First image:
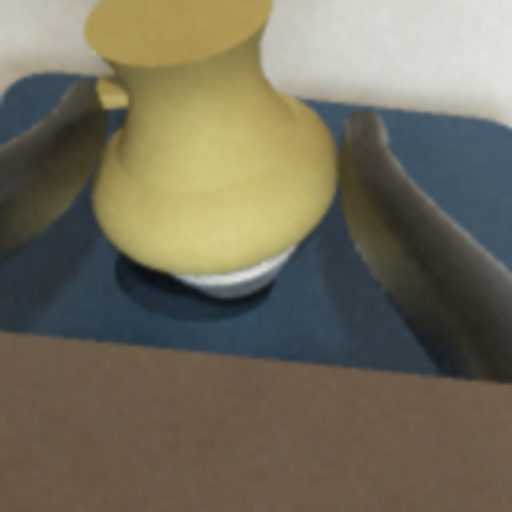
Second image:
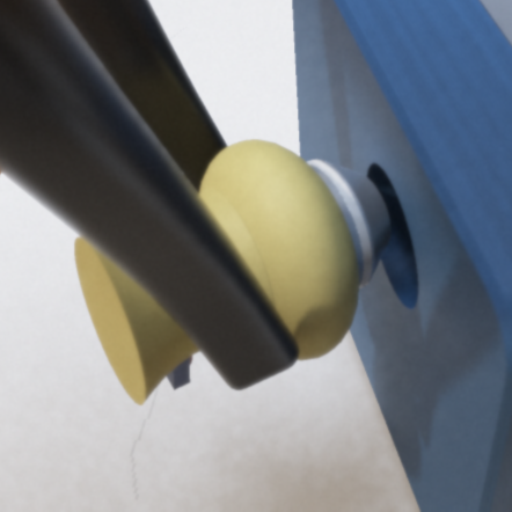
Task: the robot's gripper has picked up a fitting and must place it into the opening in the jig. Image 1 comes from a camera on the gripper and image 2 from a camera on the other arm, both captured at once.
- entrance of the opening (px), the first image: (195, 271)
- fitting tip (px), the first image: (235, 266)
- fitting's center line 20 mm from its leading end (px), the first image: (211, 157)
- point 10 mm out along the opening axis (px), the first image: (200, 214)
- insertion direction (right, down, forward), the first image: [-0.11, 0.87, 0.48]
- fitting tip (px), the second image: (367, 210)
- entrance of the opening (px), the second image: (391, 235)
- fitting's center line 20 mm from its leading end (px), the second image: (257, 257)
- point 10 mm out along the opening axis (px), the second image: (330, 252)
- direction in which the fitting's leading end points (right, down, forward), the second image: [0.82, -0.29, 0.48]
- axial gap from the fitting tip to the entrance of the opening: 1.9 mm
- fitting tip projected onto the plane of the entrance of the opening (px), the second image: (378, 207)
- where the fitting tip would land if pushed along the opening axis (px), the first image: (234, 276)
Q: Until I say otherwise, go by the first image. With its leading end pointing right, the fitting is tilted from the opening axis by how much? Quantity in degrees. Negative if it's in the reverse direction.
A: 14.4
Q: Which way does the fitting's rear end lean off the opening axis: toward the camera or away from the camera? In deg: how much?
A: 5.7° toward
